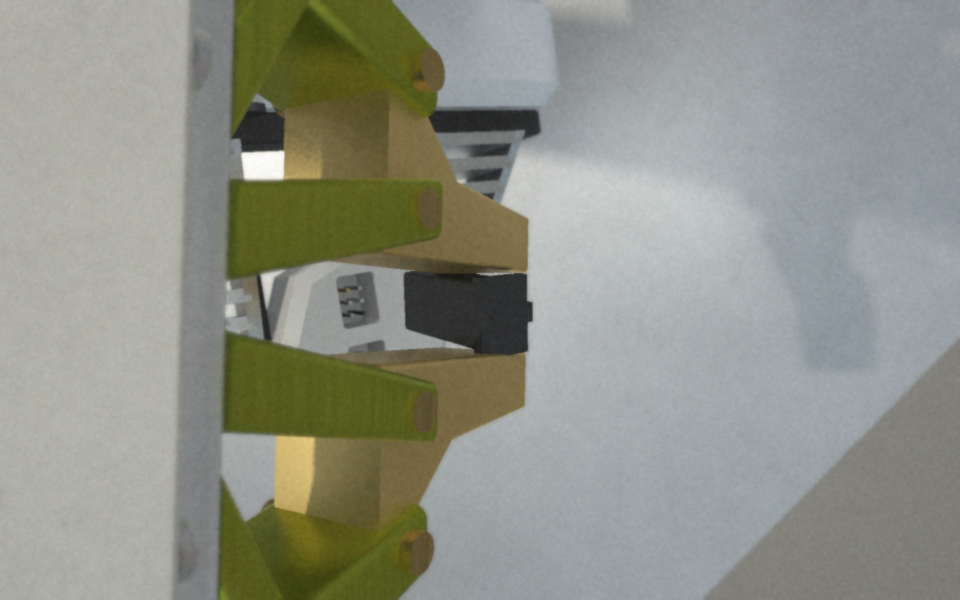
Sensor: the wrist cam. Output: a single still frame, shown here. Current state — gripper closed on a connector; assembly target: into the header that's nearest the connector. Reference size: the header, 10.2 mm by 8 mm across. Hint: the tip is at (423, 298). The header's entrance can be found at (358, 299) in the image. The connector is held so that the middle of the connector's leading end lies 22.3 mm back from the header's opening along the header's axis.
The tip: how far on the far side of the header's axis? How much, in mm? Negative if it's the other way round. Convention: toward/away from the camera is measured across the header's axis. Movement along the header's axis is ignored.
2.2
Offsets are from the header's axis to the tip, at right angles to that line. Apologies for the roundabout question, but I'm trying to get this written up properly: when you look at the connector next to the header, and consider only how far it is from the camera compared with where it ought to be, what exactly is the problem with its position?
It's too far from the camera
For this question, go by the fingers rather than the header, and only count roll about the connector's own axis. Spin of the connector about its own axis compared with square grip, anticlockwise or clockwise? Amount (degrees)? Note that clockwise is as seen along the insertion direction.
7° anticlockwise
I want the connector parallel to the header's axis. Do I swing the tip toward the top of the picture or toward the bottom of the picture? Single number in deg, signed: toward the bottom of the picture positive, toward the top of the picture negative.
5
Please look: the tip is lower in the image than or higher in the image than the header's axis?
Higher
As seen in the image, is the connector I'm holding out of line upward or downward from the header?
upward
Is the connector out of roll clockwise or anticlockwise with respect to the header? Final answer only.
Clockwise
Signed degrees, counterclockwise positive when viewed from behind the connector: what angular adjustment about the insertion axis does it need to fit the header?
+5
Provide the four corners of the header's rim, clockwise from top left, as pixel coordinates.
(335, 277), (373, 270), (381, 321), (344, 329)
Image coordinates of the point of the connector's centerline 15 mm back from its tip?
(472, 309)
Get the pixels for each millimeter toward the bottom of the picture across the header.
5.2
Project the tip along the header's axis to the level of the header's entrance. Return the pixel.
(369, 297)
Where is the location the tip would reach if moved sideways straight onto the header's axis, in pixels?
(411, 302)
